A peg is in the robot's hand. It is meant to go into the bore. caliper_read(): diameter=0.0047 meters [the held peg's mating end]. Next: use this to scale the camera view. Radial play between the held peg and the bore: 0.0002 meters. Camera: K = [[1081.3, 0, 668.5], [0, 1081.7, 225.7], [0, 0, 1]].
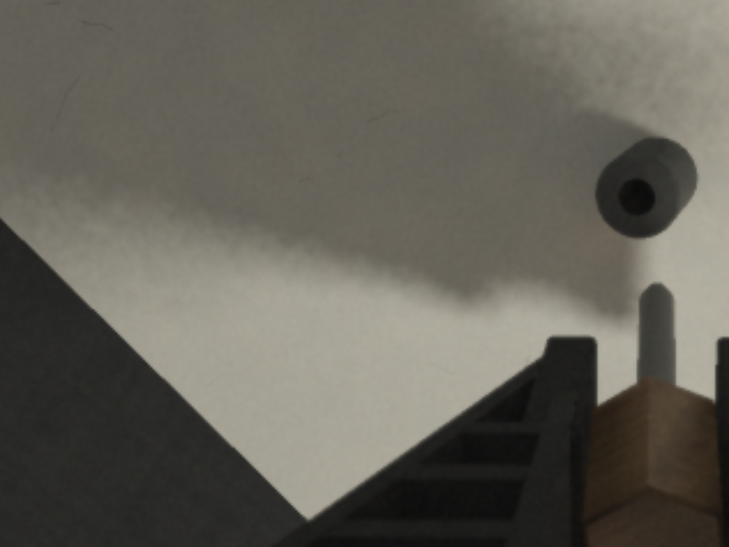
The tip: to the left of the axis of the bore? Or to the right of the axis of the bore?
Right
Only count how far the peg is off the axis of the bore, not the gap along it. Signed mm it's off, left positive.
-3.0 mm
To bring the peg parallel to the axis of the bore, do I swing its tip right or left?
Right
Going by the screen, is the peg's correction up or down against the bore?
The correction is up on the screen.
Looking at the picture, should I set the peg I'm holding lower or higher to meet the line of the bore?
higher
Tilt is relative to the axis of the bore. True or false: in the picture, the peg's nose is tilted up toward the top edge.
True
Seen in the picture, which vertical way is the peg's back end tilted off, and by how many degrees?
Down, 13°
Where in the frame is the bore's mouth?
[636, 197]
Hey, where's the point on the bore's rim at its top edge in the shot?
[636, 178]
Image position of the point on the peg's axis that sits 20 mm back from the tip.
[656, 377]
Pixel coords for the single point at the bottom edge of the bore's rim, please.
[637, 215]
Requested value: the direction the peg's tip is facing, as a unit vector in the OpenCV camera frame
[-0.01, -0.47, 0.88]
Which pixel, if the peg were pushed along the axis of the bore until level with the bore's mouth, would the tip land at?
[659, 287]
